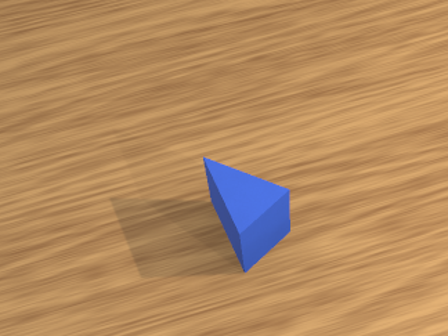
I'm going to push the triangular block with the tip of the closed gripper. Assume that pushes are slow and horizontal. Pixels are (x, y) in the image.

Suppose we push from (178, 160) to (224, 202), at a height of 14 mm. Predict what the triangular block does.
It slides along with almost no turn.
